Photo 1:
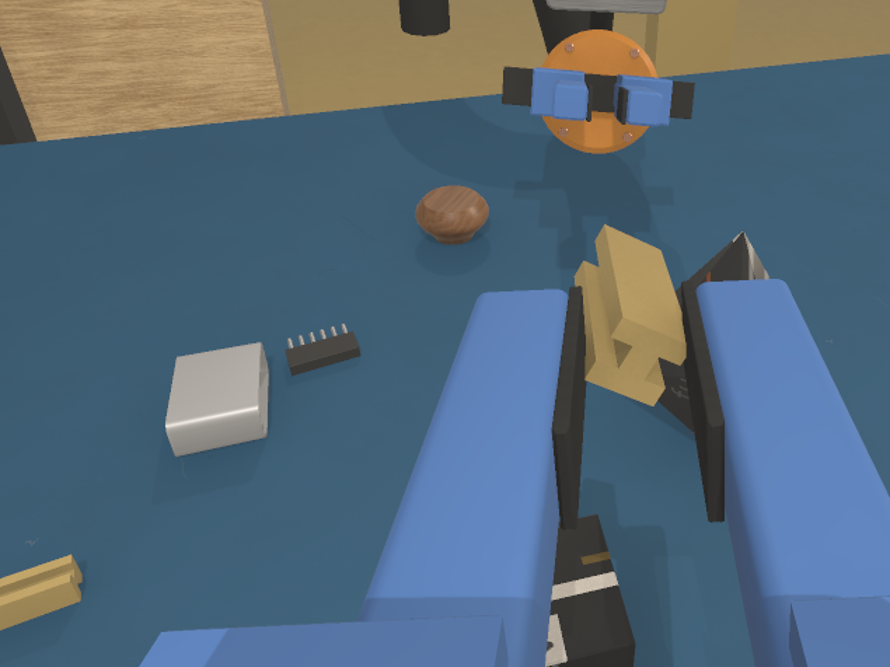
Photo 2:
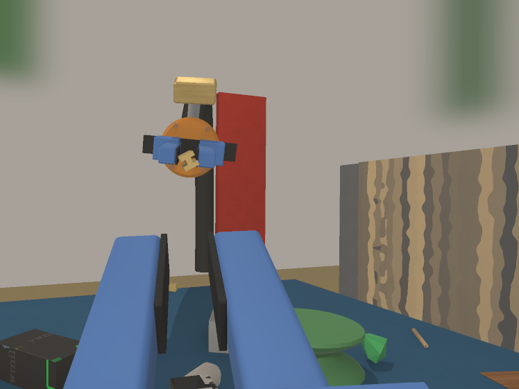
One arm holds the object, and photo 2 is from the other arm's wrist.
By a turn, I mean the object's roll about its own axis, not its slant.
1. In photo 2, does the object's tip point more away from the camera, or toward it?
toward

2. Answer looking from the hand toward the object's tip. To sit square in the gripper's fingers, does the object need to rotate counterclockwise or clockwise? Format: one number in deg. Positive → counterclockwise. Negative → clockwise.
+32

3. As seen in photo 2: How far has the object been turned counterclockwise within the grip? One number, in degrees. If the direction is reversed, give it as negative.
+32

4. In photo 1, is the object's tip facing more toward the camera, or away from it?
away

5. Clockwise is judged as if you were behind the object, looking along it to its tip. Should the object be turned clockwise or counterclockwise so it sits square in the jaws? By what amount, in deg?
32° counterclockwise
